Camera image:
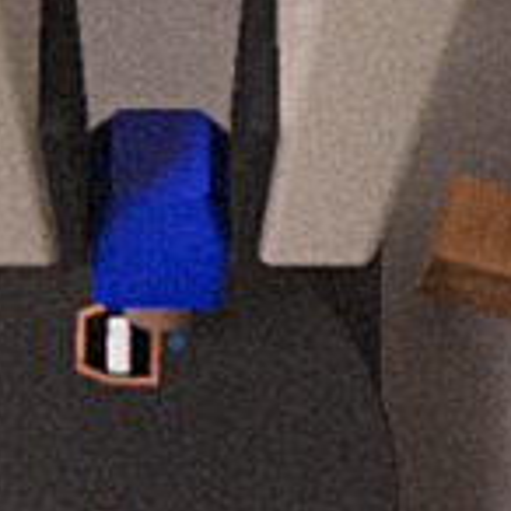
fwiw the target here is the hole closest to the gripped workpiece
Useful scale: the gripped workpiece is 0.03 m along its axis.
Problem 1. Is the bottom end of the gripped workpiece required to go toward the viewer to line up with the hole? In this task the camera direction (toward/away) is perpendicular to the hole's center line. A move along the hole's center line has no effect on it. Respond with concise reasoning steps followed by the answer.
Tip at (156, 297), hole at (118, 341)
Gap along the axis ≈ 5.9 mm
Pushed straight in, it lands at (156, 318)
Its miss has a component of 21.7 px away from the viewer
Scale that way ≈ 8.08 px/mm
Offset = 21.7 / 8.08 = 2.7 mm
So: Yes
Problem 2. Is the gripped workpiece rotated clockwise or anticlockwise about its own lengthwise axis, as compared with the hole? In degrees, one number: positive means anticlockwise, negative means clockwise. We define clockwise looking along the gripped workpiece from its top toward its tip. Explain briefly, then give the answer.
Across its tip, its midline runs from (124, 297) to (189, 297)
Matched to the hole, that would run from (124, 296) to (189, 298)
So it's rolled about 1° anticlockwise
So: 1
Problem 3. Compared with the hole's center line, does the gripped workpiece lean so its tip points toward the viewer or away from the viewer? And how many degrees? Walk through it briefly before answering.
If it were straight, the gripped workpiece would be seen about 24° from end-on
It's seen about 24° from end-on
Its top leans 24 - 24 = 0°
So: 0°
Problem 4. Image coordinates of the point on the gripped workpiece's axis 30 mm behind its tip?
(160, 153)
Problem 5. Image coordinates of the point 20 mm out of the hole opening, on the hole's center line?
(111, 266)
